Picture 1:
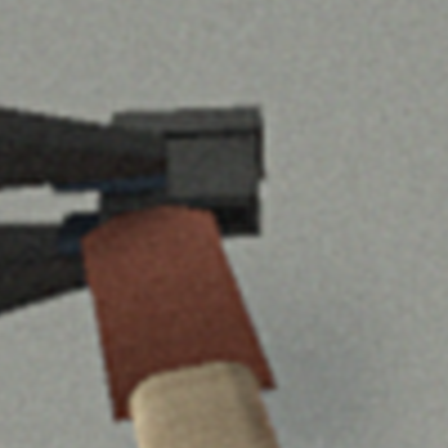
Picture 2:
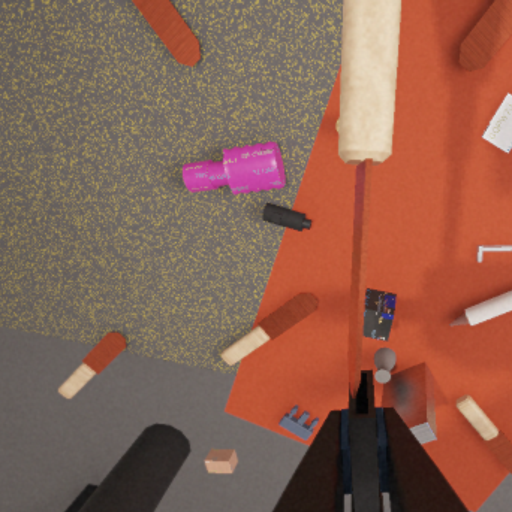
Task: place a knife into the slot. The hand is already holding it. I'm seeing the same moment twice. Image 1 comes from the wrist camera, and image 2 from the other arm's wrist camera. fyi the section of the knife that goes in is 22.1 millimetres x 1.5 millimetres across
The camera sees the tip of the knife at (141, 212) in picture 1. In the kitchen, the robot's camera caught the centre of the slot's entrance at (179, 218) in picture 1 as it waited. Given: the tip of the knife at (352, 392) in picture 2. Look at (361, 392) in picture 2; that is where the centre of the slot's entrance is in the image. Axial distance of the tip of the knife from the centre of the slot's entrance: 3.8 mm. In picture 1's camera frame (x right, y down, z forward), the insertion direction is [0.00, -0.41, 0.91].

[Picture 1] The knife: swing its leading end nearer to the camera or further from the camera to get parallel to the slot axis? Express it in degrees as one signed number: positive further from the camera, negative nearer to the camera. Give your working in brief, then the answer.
Leading end at (141, 212)
50 mm back along its center line: (180, 352)
If it were straight, that would be at (120, 324)
The difference has a component of 21.0 px further from the camera
At about 6.58 px/mm, that's 21.0 / 6.58 = 3.2 mm
Its back end leans asin(3.2 / 50) = 4° that way, so its leading end points nearer to the camera
Answer: 4
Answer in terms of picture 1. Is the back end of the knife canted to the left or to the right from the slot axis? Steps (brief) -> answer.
Leading end at (141, 212)
50 mm back along its center line: (180, 352)
If it were straight, that would be at (120, 324)
The difference has a component of 64.4 px to the right
At about 7.18 px/mm, that's 64.4 / 7.18 = 9.0 mm
Its back end leans asin(9.0 / 50) = 10° that way, so its leading end points to the left
Answer: right
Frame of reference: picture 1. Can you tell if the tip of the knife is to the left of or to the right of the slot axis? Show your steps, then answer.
Leading end at (141, 212), slot at (179, 218)
Gap along the axis ≈ 3.8 mm
Pushed straight in, it lands at (143, 205)
Its miss has a component of 38.2 px to the left
Scale that way ≈ 5.73 px/mm
Offset = 38.2 / 5.73 = 6.7 mm
Answer: left
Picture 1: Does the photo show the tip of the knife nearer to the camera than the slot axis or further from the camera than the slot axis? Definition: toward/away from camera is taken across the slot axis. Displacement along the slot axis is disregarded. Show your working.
Picture 1: leading end at (141, 212), slot at (179, 218)
Picture 2: leading end at (352, 392), slot at (361, 392)
Let g be the gap along the axis, d the offset away from picture 1's camera, and s the offset to the right in picture 1
s ≈ -6.7 mm
In picture 1 it looks -0.4 mm out along the axis: 0.31 g + 0.95 d + 0.04 s = -0.4
In picture 2 it looks 0.0 mm out along the axis: 0.85 g - 0.12 d + 0.51 s = 0.0
Solving: g = 3.8 mm, d = -1.4 mm
Answer: nearer
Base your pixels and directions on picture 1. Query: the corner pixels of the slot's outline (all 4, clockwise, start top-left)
(109, 211), (249, 205), (249, 226), (111, 232)
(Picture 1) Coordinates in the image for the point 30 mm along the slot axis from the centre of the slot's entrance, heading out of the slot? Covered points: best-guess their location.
(173, 279)
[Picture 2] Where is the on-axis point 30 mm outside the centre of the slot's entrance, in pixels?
(356, 302)
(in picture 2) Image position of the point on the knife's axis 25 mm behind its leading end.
(356, 310)
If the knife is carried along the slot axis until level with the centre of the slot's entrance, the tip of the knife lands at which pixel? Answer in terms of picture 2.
(352, 403)
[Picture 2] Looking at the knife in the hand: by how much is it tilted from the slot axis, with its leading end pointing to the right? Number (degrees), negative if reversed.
-6
